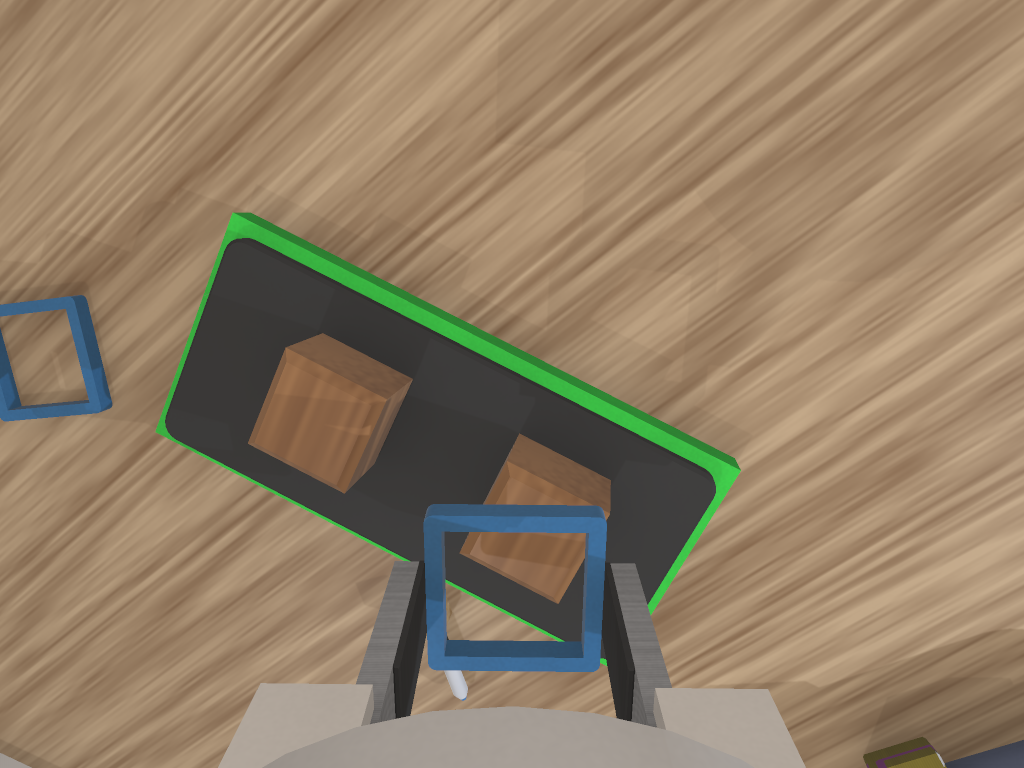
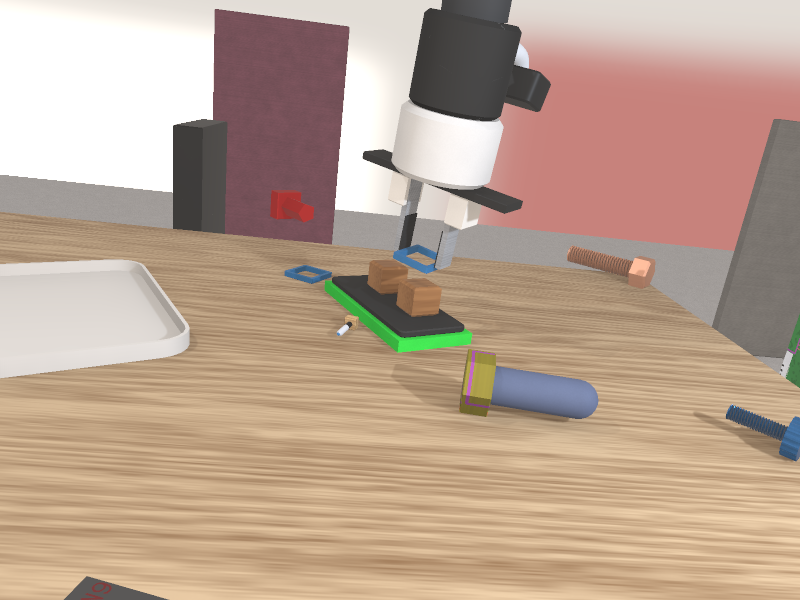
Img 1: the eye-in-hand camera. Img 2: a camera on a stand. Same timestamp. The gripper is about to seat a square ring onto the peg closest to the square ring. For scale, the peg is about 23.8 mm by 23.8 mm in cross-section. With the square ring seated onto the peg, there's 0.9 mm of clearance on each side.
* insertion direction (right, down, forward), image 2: [-0.12, 0.94, 0.32]
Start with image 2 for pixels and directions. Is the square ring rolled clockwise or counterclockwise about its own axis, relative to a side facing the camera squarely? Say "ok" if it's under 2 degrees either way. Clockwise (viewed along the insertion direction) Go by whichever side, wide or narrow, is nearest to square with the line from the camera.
clockwise
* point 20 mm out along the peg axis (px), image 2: (424, 257)
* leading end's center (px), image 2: (421, 261)
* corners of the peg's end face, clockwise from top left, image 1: (510, 476), (596, 521), (553, 597), (469, 554)
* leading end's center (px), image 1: (514, 581)
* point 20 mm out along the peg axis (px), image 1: (519, 586)
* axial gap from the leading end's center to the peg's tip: 16.5 mm
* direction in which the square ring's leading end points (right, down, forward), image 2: [-0.19, 0.88, 0.44]
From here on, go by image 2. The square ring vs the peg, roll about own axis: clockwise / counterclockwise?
counterclockwise
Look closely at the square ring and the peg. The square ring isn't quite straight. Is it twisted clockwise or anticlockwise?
anticlockwise
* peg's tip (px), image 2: (420, 282)
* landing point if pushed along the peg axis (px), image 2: (418, 282)
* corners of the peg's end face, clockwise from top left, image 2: (403, 279), (425, 278), (438, 286), (415, 287)
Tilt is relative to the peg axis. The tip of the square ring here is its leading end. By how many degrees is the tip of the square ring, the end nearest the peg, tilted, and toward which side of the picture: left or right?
5° to the left
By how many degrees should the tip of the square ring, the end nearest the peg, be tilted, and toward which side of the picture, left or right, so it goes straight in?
5° to the right
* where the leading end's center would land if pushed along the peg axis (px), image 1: (525, 542)
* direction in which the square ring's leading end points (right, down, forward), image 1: [0.01, -0.29, 0.96]
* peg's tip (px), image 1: (531, 538)
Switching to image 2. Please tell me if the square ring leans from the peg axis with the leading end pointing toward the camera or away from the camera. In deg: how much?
7 degrees away
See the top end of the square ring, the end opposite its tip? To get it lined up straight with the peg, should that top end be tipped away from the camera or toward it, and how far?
Away from the camera, 7 degrees.
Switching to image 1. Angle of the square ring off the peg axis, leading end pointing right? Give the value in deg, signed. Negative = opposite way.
-8
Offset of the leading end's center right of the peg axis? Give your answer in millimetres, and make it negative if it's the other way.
-1.0
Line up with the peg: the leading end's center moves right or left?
right
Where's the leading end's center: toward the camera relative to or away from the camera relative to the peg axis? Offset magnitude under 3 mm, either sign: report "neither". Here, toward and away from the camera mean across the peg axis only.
neither
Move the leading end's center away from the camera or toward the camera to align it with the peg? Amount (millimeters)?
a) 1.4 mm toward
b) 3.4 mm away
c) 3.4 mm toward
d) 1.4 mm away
a
